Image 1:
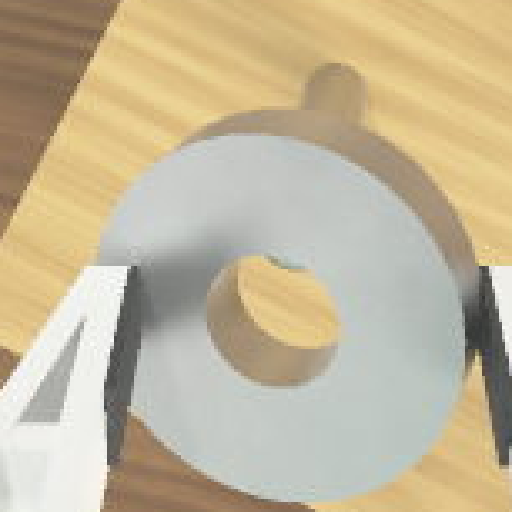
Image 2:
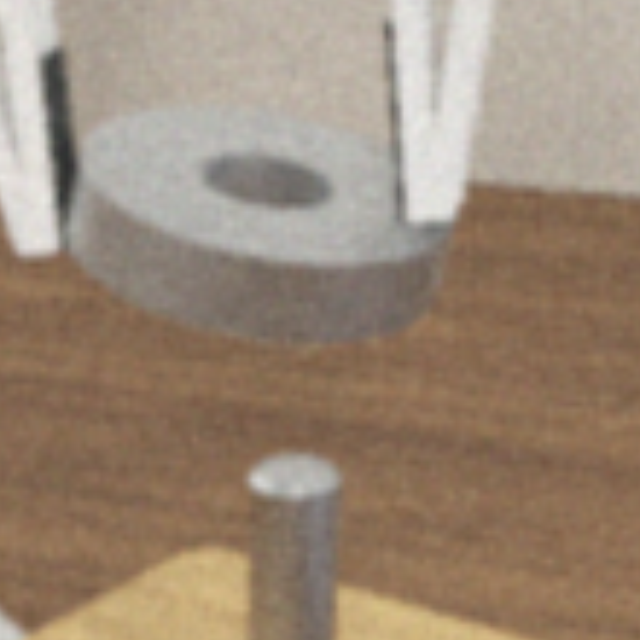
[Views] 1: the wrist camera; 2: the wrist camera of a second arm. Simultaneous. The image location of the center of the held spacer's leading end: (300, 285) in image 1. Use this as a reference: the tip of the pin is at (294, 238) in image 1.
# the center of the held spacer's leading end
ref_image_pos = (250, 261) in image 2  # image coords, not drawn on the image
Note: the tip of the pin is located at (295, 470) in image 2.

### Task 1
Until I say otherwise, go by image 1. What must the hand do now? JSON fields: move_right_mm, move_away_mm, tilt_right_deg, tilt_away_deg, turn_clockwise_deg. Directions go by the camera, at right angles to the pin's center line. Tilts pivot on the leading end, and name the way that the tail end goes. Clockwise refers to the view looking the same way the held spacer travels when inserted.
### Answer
{"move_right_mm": -1.9, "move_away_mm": 8.2, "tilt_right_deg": 12, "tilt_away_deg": 0, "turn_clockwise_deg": 0}
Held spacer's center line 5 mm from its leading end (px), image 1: (283, 306)
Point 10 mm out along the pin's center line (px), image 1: (283, 278)
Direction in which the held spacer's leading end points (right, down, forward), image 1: [0.31, -0.18, 0.93]
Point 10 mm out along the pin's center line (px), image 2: (297, 381)
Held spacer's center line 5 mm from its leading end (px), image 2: (260, 214)
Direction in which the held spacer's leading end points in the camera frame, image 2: [-0.11, 0.81, 0.58]
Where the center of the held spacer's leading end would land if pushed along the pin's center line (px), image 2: (247, 497)
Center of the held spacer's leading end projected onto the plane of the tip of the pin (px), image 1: (327, 180)

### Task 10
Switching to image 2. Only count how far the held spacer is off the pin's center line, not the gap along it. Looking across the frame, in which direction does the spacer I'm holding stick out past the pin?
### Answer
To the left.

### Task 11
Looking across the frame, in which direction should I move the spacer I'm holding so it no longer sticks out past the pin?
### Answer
To the right.
